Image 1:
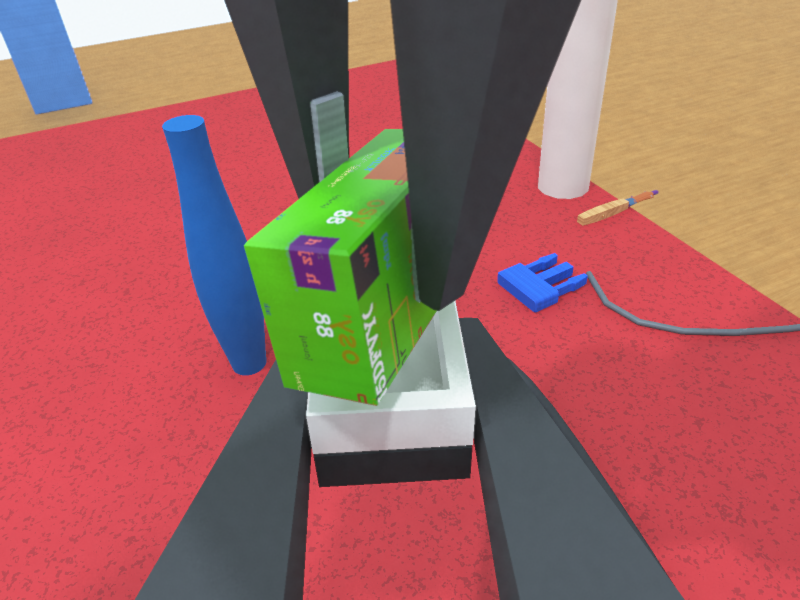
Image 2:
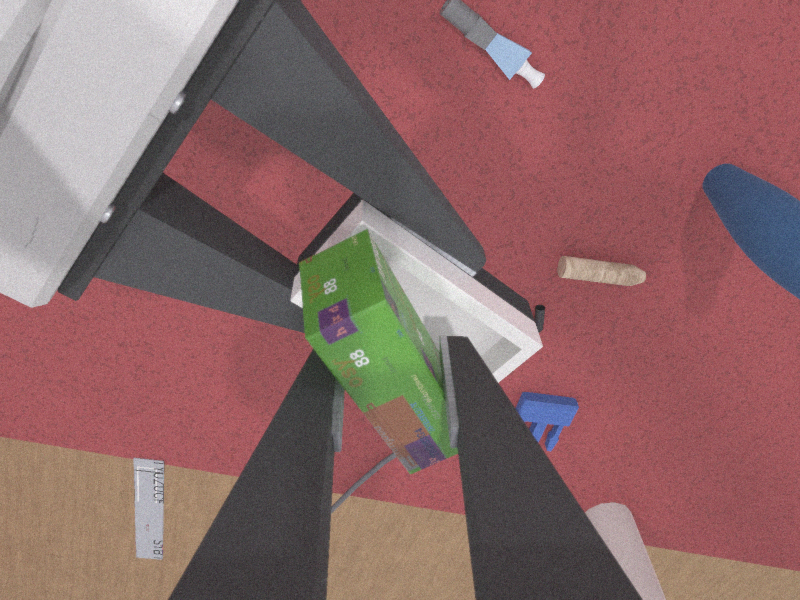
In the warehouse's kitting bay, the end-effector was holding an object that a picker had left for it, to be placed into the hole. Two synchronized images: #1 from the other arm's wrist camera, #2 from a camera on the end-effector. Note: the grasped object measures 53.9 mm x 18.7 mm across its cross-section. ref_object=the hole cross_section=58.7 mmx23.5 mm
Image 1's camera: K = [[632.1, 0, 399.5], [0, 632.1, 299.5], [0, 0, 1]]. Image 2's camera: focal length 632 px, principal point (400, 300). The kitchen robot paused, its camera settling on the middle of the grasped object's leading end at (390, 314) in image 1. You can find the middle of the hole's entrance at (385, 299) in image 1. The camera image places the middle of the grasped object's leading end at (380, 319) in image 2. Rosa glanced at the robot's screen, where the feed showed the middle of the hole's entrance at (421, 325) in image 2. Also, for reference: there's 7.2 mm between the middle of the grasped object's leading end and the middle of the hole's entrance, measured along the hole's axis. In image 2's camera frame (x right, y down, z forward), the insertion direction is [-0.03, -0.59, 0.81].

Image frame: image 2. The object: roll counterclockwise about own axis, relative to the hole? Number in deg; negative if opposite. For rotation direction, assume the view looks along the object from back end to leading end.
-25

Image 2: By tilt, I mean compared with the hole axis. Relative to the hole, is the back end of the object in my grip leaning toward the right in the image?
Yes

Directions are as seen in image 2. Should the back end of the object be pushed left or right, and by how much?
Left, 8°

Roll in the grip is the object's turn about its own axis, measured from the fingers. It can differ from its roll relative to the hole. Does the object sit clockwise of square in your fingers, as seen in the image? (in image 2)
No

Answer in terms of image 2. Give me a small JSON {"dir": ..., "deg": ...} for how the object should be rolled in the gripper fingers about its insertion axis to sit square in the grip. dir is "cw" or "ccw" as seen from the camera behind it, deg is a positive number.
{"dir": "cw", "deg": 24}

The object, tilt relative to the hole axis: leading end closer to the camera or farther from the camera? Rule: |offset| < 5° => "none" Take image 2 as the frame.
none

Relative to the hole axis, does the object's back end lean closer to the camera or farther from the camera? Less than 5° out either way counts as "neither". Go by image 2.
neither

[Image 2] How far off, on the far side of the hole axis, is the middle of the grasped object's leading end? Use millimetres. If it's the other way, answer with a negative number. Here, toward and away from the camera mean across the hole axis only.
-8.7

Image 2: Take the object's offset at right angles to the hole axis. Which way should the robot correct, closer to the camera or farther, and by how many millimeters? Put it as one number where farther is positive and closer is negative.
+8.7 mm

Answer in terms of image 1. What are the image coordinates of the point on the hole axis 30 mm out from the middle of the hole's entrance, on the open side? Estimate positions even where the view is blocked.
(379, 183)

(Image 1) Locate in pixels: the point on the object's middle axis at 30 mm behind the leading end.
(369, 178)

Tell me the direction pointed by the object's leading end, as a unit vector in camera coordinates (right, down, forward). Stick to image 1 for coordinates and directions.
[0.12, 0.84, 0.53]

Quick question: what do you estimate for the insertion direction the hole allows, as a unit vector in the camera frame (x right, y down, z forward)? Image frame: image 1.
[0.03, 0.78, 0.62]

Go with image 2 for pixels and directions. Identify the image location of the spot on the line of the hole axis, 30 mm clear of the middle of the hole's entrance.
(428, 401)

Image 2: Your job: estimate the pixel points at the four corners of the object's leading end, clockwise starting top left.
(302, 261), (365, 230), (446, 367), (392, 391)

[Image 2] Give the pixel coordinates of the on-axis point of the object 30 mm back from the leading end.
(399, 398)

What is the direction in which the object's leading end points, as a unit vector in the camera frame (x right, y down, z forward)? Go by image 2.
[-0.17, -0.59, 0.79]

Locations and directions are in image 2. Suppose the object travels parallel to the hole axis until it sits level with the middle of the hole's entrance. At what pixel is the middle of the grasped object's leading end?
(380, 303)

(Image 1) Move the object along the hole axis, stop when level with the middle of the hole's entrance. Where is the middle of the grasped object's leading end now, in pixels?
(392, 339)

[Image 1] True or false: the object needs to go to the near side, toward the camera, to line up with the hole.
False

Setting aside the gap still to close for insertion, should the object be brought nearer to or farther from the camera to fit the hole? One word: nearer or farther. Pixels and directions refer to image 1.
farther
